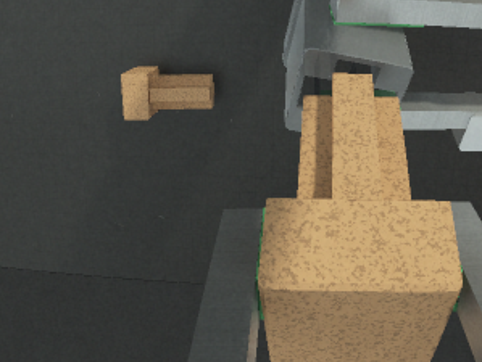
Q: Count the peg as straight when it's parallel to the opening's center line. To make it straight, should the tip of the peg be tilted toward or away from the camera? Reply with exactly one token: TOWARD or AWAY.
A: TOWARD
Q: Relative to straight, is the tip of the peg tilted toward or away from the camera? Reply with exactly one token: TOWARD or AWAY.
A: AWAY
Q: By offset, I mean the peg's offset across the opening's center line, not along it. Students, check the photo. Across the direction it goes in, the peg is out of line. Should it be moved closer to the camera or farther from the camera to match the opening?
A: Farther
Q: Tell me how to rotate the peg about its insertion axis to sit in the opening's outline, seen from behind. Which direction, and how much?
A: Clockwise, 13.3 degrees
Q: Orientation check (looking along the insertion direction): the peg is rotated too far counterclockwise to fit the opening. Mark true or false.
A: True
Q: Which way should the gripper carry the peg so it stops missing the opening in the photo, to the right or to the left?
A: It should carry it to the left.
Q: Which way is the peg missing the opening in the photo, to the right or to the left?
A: It's missing it to the right.
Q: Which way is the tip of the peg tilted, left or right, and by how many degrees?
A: Right, 1.8 degrees
